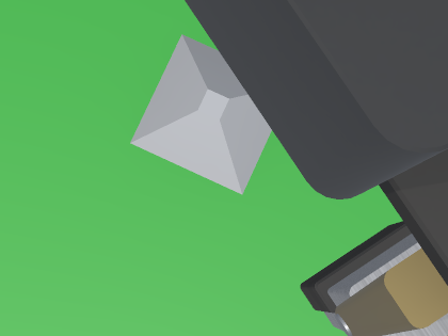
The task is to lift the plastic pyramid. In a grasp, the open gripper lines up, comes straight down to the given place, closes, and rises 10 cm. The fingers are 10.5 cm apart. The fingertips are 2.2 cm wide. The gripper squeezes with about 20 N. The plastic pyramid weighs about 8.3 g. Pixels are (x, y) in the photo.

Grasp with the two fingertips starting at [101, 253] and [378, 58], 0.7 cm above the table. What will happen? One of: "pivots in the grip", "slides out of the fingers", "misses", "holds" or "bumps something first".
slides out of the fingers
